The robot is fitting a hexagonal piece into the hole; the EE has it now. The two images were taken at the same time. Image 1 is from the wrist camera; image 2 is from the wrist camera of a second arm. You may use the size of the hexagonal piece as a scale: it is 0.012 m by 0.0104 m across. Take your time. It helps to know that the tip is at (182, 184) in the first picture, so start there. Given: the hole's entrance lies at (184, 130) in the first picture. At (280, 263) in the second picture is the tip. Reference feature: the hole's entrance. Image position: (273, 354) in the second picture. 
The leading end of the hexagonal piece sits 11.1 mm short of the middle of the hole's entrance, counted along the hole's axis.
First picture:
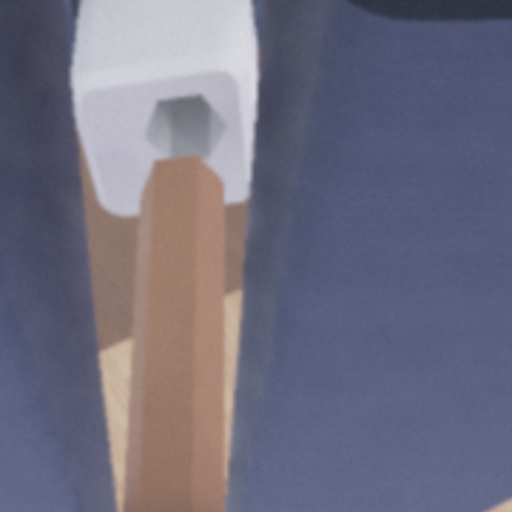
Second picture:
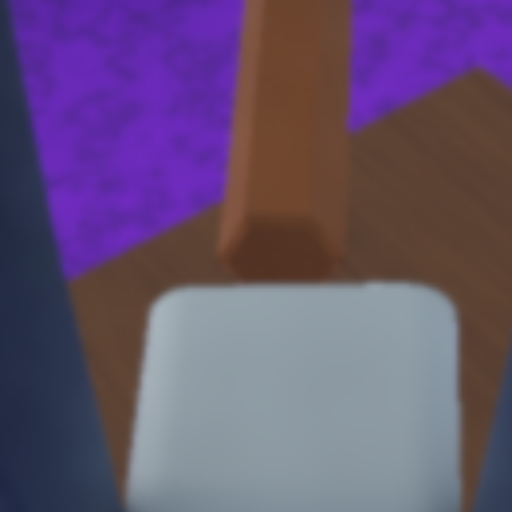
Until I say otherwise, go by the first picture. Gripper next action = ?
It's lined up and straight, so guide it straight in.
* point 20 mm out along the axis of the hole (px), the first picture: (181, 231)
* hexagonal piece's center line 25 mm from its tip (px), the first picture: (178, 325)
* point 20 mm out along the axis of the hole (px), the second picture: (284, 196)
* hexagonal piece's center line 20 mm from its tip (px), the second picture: (290, 120)
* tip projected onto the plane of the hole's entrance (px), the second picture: (274, 354)
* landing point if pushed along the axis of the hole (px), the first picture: (184, 130)
